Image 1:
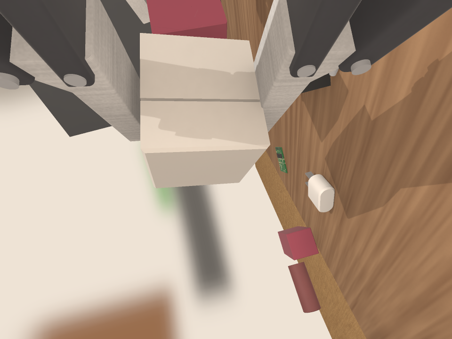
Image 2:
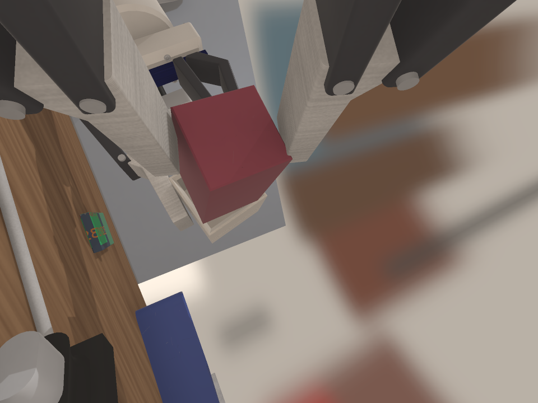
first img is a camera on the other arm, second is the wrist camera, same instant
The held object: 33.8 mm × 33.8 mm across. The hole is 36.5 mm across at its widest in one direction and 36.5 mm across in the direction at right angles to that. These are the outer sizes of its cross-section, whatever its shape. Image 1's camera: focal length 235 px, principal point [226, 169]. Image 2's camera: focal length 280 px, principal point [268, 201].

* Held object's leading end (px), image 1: [194, 58]
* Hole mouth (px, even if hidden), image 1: [193, 74]
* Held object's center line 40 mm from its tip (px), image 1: [181, 4]
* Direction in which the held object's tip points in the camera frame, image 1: [0.23, 0.91, -0.33]
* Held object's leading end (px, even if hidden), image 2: [218, 185]
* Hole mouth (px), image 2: [218, 187]
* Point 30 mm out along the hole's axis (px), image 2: [218, 170]
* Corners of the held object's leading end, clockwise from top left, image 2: [179, 170], [232, 151], [256, 200], [203, 222]
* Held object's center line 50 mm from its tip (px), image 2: [230, 146]
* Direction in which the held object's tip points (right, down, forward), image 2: [-0.26, 0.26, 0.93]
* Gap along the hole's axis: 12.7 mm
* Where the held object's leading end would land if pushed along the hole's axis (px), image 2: [218, 191]
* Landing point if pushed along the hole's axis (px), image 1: [196, 78]

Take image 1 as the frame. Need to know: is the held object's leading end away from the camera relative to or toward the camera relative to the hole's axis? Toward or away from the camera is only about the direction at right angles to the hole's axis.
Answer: Away

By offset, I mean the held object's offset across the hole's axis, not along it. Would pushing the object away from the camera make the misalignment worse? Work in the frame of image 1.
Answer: Yes

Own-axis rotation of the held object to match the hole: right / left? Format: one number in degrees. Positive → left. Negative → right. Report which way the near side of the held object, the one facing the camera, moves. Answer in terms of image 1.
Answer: -10.3

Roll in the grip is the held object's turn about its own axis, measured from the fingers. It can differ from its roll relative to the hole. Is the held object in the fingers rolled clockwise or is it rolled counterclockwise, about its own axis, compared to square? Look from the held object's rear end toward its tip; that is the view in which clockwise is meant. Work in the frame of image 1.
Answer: Counterclockwise

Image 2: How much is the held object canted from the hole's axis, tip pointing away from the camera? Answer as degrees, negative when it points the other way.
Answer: -1.3
